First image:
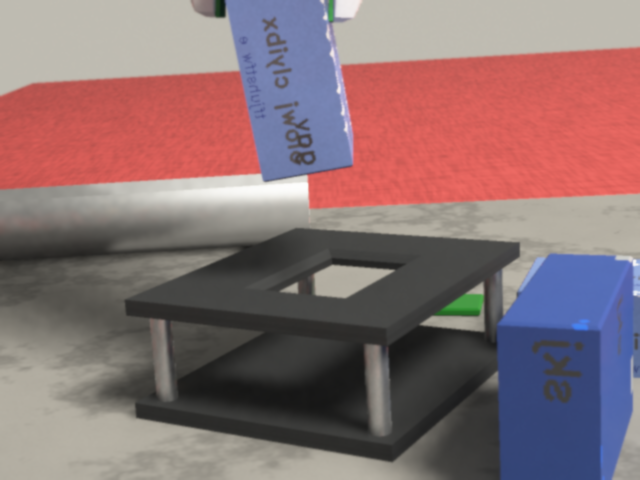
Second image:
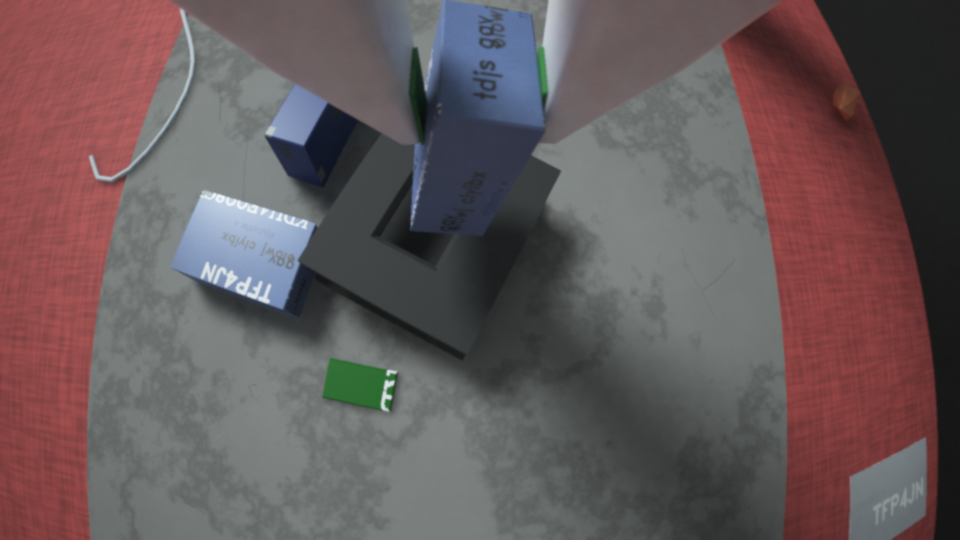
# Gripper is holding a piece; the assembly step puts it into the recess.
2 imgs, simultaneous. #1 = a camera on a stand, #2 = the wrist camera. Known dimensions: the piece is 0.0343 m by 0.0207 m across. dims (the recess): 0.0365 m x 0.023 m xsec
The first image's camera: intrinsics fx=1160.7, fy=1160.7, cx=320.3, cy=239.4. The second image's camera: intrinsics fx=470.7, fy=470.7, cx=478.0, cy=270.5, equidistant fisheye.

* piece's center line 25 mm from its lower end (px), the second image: (463, 134)
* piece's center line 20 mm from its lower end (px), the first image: (294, 77)
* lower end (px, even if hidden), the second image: (447, 181)
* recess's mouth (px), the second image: (432, 206)
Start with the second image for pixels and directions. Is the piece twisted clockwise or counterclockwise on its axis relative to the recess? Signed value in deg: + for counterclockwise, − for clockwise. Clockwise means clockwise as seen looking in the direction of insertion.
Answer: 28
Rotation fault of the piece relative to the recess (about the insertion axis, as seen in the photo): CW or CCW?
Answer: CCW
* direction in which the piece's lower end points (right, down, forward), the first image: [0.19, 0.95, 0.26]
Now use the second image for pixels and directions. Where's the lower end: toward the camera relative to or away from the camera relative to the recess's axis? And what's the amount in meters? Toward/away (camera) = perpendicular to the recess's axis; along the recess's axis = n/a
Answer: 0.003 m toward
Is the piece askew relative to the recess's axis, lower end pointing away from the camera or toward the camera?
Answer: toward
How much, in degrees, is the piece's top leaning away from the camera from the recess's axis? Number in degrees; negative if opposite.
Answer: 3
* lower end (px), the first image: (310, 159)
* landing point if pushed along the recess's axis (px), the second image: (444, 215)
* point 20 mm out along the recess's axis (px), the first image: (331, 189)
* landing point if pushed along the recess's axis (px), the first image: (317, 268)
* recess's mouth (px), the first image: (336, 271)
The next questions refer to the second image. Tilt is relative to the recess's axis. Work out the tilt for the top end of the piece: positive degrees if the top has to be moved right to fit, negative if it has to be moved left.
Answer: -7°
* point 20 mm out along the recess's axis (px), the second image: (432, 181)
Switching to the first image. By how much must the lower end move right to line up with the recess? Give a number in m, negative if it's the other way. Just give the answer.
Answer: 0.005
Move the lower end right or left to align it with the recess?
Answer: right
